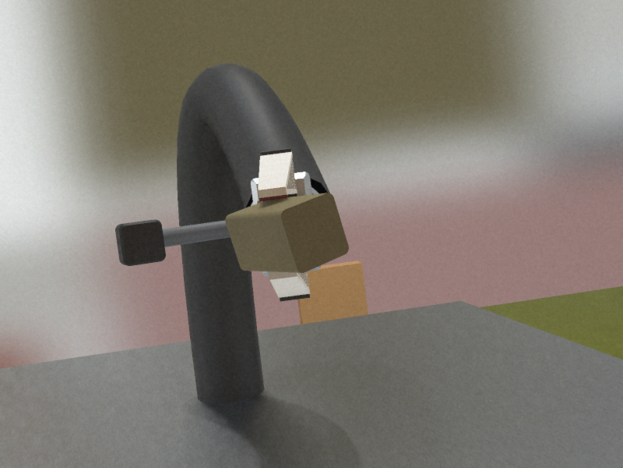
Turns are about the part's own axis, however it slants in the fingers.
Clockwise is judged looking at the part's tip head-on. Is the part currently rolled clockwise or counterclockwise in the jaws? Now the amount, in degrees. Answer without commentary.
Counterclockwise, 12°

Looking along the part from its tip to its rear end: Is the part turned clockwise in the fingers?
No

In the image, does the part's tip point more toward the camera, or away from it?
Toward
